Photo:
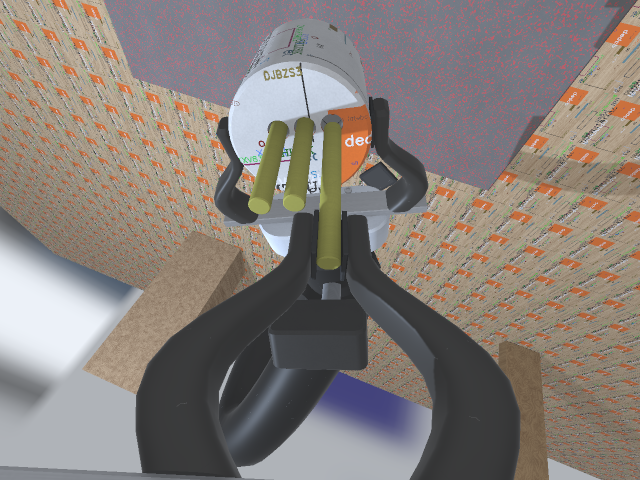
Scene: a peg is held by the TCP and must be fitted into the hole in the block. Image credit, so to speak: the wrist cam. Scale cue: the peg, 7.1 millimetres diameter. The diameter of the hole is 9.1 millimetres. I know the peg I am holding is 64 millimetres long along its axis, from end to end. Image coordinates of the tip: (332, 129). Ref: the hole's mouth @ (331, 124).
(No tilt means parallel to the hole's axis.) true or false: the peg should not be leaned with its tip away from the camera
false
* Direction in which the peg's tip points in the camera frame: [0.04, -0.81, 0.58]
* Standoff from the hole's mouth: 0 mm
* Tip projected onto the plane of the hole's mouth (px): (332, 128)
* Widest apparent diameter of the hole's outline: 22 px
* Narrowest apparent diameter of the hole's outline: 21 px
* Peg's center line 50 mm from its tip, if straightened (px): (330, 213)
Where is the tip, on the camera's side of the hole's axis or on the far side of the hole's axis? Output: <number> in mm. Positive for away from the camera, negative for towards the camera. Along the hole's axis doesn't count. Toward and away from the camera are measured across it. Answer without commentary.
2
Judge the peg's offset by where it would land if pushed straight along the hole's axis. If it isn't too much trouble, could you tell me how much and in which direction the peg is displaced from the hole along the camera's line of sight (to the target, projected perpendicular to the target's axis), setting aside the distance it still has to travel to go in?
2 mm away from the camera
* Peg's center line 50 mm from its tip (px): (329, 225)
